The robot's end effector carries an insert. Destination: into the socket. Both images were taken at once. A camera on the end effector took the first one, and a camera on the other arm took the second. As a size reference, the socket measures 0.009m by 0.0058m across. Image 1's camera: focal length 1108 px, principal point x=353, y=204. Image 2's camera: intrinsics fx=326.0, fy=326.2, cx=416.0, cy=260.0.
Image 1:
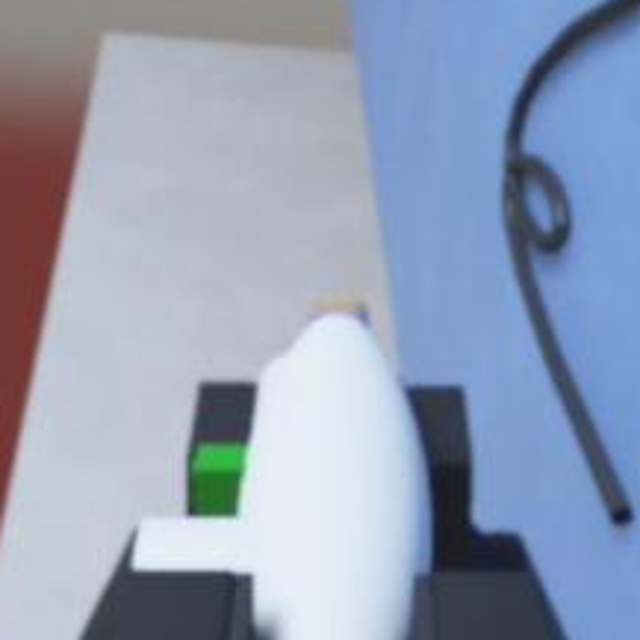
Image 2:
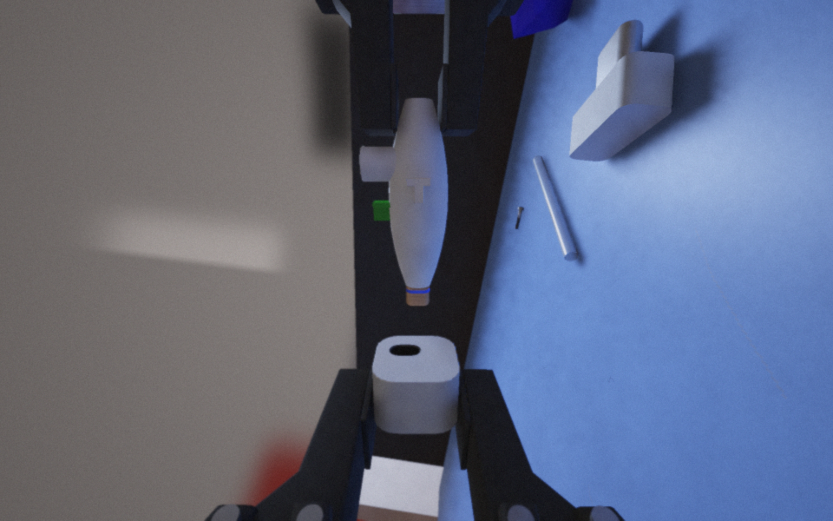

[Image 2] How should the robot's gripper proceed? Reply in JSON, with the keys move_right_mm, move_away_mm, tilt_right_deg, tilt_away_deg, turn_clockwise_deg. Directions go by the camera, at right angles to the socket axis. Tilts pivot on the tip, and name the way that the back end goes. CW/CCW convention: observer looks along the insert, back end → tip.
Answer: {"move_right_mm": -4.3, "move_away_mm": -28.1, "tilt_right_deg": 0, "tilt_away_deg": 2, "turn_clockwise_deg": 1}
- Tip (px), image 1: x=338, y=312
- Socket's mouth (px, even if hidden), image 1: x=308, y=458
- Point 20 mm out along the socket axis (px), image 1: x=304, y=547
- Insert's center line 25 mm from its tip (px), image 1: x=336, y=419
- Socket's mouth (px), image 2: x=405, y=350
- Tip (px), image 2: x=417, y=303
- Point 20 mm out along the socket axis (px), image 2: x=404, y=288
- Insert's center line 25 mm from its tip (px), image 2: x=418, y=239
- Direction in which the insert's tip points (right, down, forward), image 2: [0.00, 0.96, 0.29]
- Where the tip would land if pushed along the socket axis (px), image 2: x=417, y=312
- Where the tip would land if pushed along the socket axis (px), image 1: x=338, y=299
